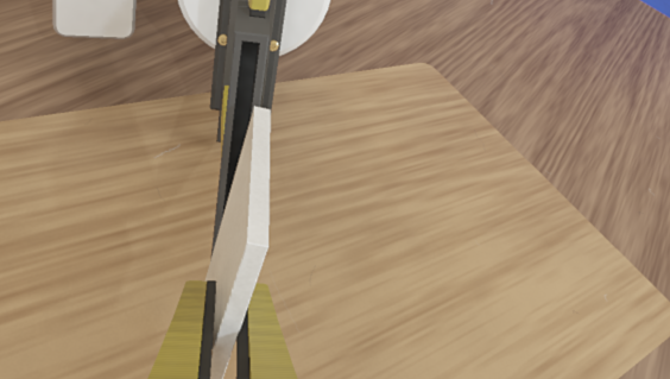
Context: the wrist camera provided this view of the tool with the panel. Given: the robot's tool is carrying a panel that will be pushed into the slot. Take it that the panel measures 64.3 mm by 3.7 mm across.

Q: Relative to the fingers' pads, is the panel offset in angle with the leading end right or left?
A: right
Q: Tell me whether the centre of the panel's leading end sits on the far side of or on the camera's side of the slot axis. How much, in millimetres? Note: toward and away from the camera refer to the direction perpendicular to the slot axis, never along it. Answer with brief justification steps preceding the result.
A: Leading end at (231, 214), slot at (236, 160)
Gap along the axis ≈ 7.9 mm
Pushed straight in, it lands at (232, 196)
Its miss has a component of 35.6 px away from the camera
Scale that way ≈ 3.26 px/mm
Offset = 35.6 / 3.26 = 10.9 mm
=> far side, 10.9 mm
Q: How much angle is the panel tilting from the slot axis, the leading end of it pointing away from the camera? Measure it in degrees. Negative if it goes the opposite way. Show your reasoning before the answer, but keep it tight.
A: Leading end at (231, 214)
30 mm back along its center line: (223, 304)
If it were straight, that would be at (224, 297)
The difference has a component of 7.6 px away from the camera
At about 3.55 px/mm, that's 7.6 / 3.55 = 2.1 mm
Its back end leans asin(2.1 / 30) = 4° that way, so its leading end points towards the camera
=> -4
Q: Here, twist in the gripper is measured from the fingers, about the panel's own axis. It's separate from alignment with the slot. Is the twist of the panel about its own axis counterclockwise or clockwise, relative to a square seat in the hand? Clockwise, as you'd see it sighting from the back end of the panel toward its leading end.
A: clockwise
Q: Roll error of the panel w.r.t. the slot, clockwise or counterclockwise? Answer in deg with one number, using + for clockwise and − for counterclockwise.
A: 7
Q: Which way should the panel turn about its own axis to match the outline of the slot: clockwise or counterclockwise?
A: counterclockwise
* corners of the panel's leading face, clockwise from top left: (254, 105), (270, 109), (212, 301), (199, 299)
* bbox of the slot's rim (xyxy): [217, 40, 260, 260]
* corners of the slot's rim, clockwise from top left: (241, 40), (260, 42), (232, 260), (217, 259)
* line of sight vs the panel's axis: 40 deg
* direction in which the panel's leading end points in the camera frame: [0.02, -0.54, 0.84]
